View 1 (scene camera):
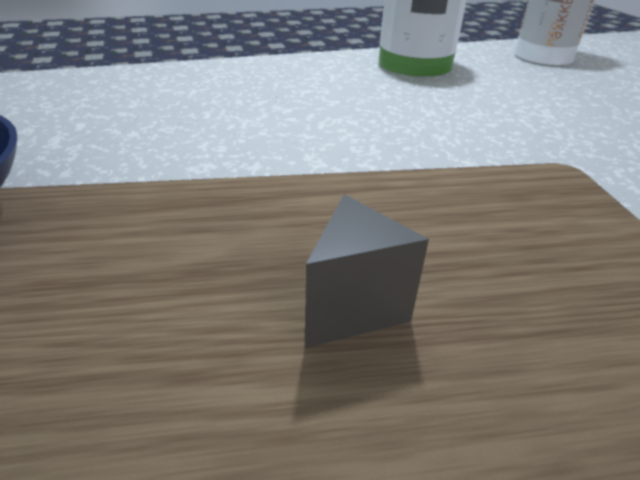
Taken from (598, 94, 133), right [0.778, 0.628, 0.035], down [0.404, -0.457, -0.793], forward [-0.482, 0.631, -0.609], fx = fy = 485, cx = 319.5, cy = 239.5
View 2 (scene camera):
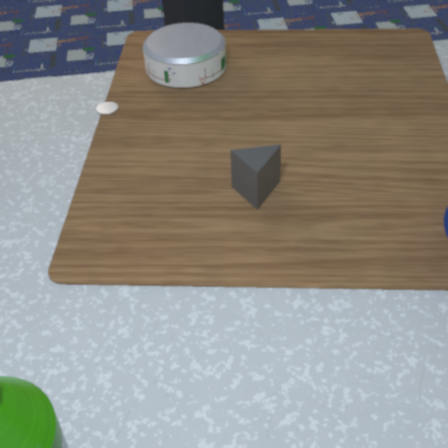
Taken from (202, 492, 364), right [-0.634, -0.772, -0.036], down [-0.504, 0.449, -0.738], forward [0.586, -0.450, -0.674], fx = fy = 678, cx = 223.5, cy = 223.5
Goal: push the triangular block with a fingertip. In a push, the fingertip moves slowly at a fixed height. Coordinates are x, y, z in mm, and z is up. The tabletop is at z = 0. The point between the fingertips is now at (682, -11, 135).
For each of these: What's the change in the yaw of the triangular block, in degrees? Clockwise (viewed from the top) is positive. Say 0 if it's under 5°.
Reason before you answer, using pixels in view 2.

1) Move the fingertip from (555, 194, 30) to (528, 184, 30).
Center of mass: (256, 174)
Path: (246, 145) to (277, 155)
Looking along the push, its line passes 19 mm left of the center of mass.
Pushing on the left turns it clockwise.
Answer: 28
